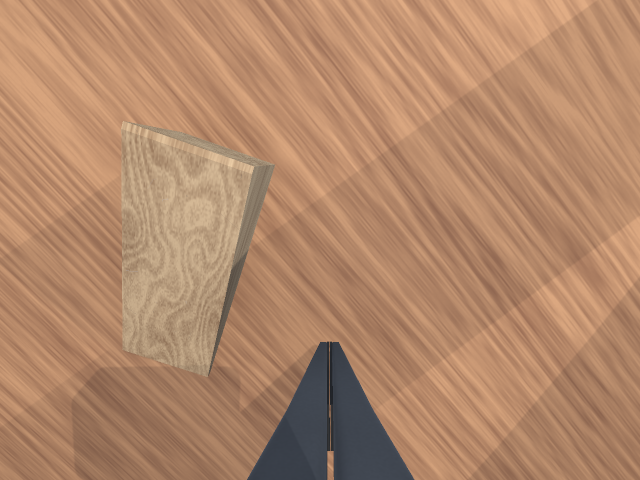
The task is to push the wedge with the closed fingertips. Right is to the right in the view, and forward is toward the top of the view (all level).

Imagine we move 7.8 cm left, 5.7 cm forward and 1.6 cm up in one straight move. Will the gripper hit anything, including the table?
Yes
